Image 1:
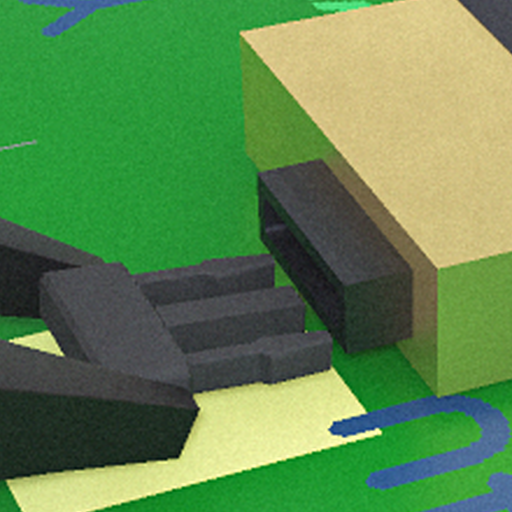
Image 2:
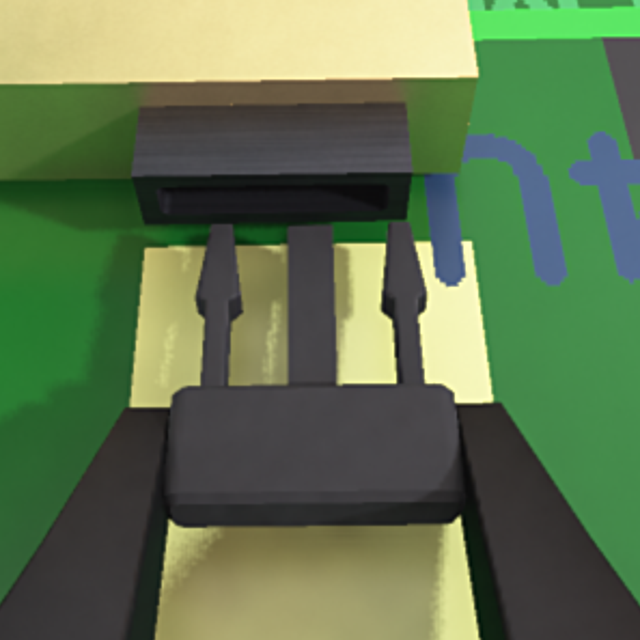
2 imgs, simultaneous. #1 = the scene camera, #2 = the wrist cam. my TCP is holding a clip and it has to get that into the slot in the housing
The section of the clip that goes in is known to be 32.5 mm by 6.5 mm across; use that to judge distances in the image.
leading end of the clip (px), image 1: x=299, y=310
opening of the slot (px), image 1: x=300, y=261
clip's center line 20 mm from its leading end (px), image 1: x=187, y=329
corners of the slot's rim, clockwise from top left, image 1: x=263, y=195, x=338, y=291, x=339, y=330, x=265, y=232
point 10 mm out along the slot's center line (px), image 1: x=245, y=274
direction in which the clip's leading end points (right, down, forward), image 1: [0.89, -0.19, 0.41]
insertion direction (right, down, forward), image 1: [0.90, -0.26, 0.36]
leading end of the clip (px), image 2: x=310, y=235
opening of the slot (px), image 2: x=273, y=199
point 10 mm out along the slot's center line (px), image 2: x=273, y=261
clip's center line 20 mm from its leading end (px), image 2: x=312, y=360
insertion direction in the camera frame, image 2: [-0.01, -0.77, 0.64]
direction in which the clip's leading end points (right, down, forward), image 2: [-0.01, -0.71, 0.70]
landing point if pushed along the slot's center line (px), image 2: x=310, y=220
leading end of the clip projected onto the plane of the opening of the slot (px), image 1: x=313, y=307
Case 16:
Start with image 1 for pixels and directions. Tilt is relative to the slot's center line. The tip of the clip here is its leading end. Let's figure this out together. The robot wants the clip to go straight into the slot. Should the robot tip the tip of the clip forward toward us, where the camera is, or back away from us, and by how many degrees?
Forward toward us, 3 degrees.
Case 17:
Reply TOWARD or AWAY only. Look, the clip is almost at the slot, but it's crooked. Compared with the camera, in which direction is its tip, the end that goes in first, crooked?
AWAY
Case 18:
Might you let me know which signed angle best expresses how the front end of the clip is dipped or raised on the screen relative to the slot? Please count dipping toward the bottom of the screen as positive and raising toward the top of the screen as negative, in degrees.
+4°
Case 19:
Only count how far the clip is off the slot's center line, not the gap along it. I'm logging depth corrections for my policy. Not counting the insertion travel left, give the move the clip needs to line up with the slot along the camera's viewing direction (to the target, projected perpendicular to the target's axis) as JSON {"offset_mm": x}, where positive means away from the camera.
{"offset_mm": 1}
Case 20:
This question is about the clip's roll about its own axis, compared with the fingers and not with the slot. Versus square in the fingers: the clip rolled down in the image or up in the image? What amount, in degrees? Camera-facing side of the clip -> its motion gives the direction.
0°
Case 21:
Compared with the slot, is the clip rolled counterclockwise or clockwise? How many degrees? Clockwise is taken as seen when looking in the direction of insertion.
0°
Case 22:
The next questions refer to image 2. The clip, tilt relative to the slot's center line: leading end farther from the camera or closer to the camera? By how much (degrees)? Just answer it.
5° farther
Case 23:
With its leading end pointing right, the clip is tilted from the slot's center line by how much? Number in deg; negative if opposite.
0
